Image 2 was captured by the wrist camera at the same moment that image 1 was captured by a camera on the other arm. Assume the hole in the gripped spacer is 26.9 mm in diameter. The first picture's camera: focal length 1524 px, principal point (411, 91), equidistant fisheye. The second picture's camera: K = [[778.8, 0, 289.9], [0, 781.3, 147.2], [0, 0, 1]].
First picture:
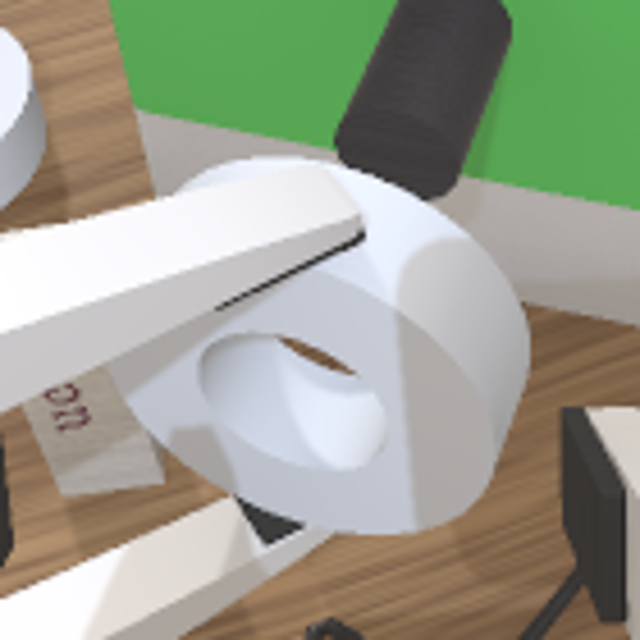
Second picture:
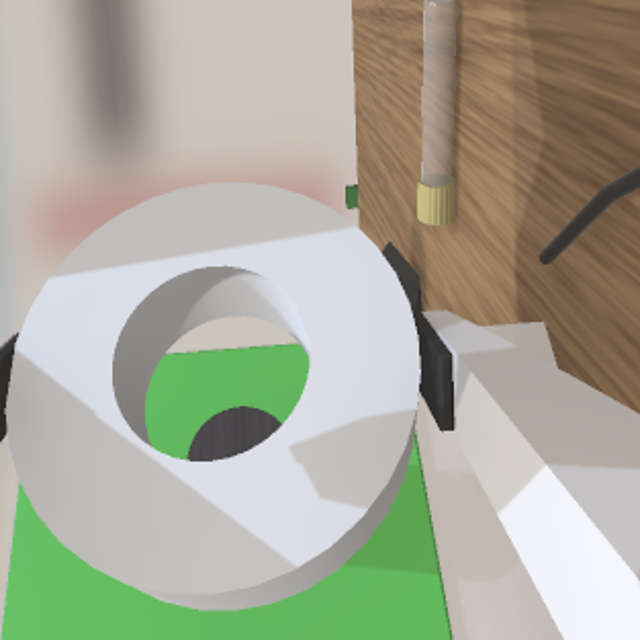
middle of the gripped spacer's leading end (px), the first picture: (337, 310)
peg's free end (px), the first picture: (396, 156)
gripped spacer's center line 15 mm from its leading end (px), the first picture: (298, 389)
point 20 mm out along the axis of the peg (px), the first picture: (354, 255)
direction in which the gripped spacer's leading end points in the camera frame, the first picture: [0.31, -0.60, 0.74]
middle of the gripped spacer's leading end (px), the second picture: (231, 399)
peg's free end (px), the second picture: (241, 461)
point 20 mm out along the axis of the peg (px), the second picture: (235, 426)
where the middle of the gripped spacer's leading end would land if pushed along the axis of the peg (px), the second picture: (241, 455)
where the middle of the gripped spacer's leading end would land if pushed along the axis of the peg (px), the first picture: (402, 157)
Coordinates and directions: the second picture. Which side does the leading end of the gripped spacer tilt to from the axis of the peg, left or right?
right
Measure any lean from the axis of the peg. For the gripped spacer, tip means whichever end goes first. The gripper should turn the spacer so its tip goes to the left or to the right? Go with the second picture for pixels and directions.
So the tip goes to the left.
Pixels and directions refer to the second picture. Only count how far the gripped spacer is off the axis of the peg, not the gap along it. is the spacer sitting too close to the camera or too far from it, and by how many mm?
too far from the camera, 0.9 mm
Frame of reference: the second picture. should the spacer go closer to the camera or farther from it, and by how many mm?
closer to the camera, 0.9 mm
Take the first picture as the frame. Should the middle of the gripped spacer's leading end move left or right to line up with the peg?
left
